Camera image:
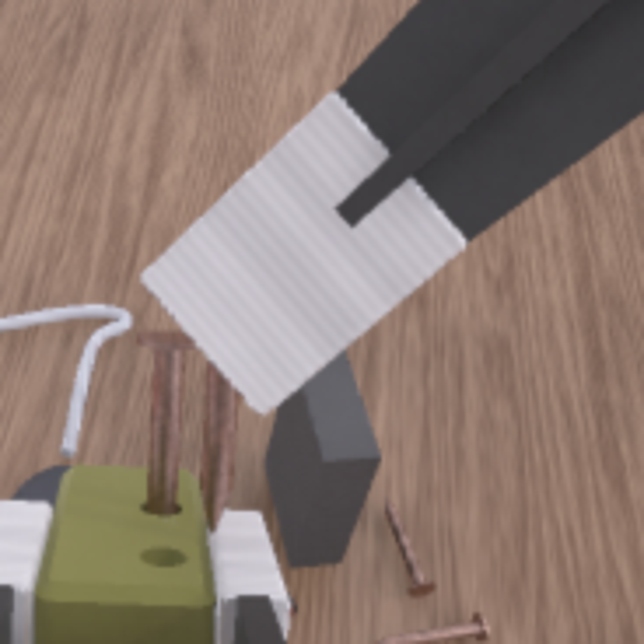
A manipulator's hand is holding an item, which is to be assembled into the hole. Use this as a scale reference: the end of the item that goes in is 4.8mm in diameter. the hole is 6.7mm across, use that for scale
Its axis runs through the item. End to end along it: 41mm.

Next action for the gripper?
Move the item 6.8 mm left and 6.8 mm toward the camera. Then slide it straight in.
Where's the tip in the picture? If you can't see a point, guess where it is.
[212, 532]
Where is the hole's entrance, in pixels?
[163, 557]
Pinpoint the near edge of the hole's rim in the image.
[162, 566]
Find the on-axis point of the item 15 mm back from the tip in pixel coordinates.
[219, 432]
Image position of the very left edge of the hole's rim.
[139, 555]
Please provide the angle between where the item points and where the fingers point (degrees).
43.4
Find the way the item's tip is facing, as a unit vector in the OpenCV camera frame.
[-0.06, 0.97, 0.24]
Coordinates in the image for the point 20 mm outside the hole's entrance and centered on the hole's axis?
[171, 417]
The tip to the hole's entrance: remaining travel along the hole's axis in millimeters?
1.4 mm
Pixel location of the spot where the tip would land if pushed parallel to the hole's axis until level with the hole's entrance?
[212, 541]
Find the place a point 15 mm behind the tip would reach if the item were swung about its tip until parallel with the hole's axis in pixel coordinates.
[219, 433]
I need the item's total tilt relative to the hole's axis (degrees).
0.4
